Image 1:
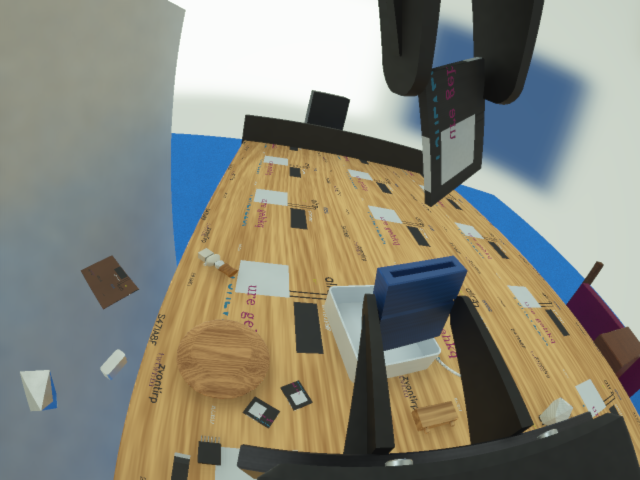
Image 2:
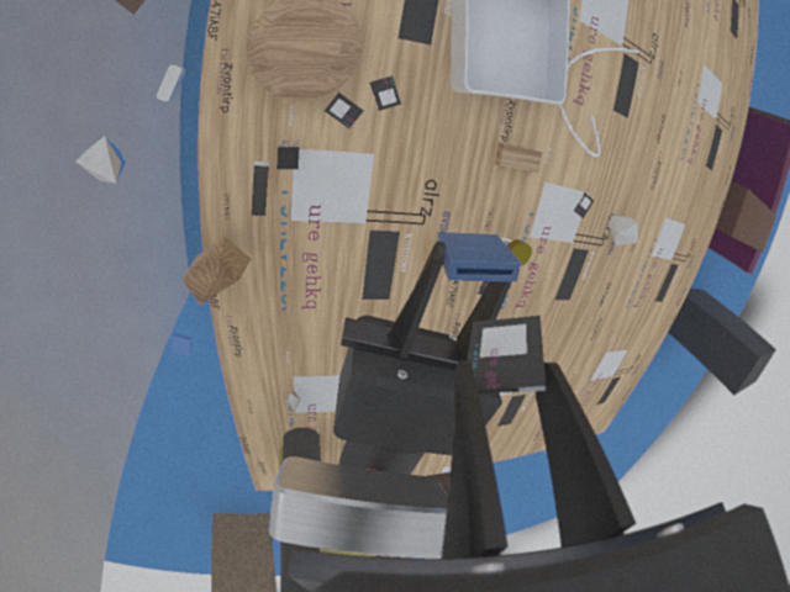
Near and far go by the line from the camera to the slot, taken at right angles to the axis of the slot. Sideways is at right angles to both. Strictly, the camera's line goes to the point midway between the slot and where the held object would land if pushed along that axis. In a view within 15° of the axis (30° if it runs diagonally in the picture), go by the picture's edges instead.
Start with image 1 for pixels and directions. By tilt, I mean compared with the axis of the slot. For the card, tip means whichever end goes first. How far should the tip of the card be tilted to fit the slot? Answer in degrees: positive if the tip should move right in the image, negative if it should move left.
-8°

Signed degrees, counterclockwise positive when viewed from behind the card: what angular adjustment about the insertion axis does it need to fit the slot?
-20

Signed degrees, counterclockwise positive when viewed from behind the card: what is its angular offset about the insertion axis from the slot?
+20

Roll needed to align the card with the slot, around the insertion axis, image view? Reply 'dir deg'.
cw 20

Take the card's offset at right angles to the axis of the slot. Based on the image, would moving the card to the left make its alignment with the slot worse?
No

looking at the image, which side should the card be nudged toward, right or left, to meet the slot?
left

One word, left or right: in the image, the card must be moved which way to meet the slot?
left

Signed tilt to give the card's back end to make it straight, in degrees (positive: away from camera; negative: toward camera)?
+16°

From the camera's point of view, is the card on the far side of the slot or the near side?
The near side

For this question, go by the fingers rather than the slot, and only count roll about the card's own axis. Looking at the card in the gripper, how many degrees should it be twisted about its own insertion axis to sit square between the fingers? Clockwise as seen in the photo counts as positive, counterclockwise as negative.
20°
